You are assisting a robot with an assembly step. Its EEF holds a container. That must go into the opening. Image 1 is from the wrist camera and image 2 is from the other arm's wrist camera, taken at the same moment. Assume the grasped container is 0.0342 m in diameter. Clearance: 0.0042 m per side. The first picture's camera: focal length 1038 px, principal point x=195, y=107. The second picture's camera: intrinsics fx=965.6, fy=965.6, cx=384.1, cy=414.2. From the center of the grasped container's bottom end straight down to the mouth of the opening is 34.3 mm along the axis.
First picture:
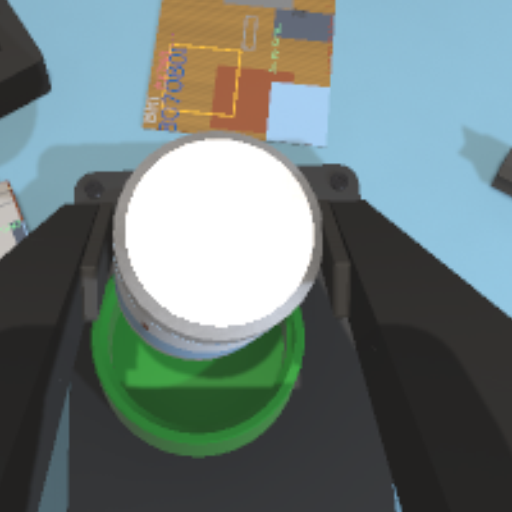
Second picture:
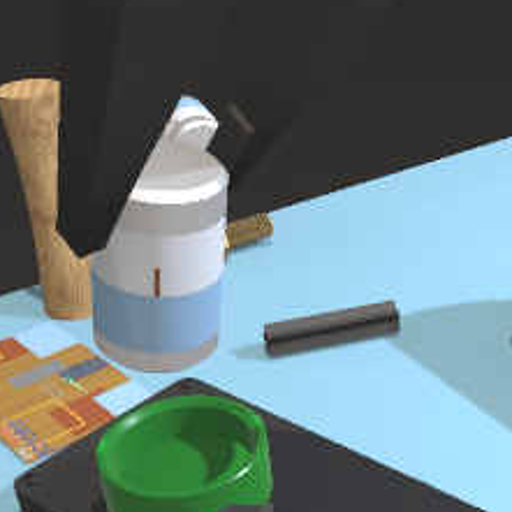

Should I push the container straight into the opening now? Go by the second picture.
No. Swing the container's back end 9.1° to the left and 5.6° away from the viewer, pivoting on its lower end. Then guide it straight in.
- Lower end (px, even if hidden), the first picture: x=196, y=276
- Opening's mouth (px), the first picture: x=197, y=332
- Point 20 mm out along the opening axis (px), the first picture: x=197, y=309
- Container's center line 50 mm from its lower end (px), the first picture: x=218, y=233
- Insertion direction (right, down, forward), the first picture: [0.00, 0.45, 0.89]
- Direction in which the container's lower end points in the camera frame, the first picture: [-0.07, 0.30, 0.95]
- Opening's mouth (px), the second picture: x=181, y=442
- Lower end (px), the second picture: x=156, y=341
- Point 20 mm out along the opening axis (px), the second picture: x=171, y=386
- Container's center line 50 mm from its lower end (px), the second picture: x=158, y=175
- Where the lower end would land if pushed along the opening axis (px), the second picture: x=175, y=438
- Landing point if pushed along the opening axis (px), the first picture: x=196, y=321

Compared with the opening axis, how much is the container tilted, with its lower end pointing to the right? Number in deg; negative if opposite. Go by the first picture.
-4.2
